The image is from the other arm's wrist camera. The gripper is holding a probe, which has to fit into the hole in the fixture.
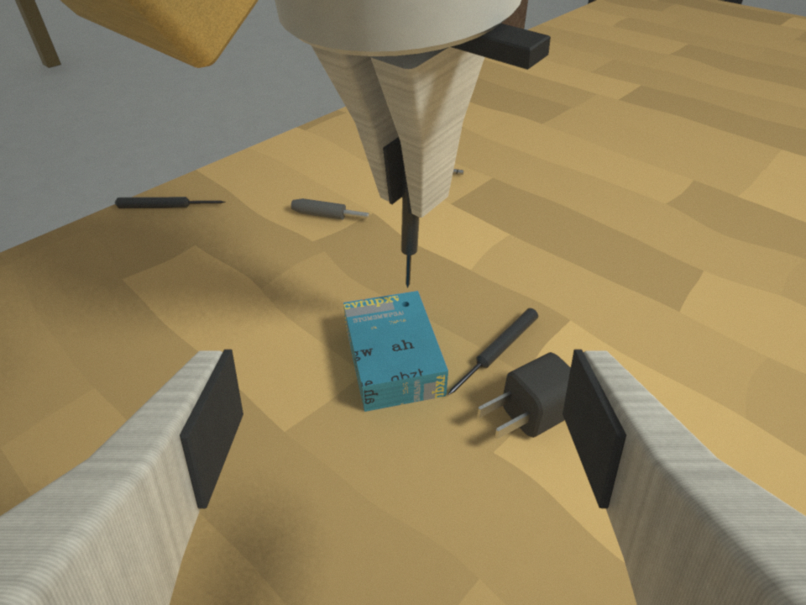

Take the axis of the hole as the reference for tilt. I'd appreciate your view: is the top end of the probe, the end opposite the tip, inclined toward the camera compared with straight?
Yes
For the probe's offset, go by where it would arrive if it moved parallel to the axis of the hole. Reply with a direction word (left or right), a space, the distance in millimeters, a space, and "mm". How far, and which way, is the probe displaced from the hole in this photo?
right 1.0 mm
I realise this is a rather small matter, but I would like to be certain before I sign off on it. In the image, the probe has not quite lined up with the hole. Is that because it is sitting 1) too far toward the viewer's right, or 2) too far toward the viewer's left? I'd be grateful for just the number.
1
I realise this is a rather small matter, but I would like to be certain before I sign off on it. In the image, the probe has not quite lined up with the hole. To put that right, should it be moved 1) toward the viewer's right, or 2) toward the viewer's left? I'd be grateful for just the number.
2
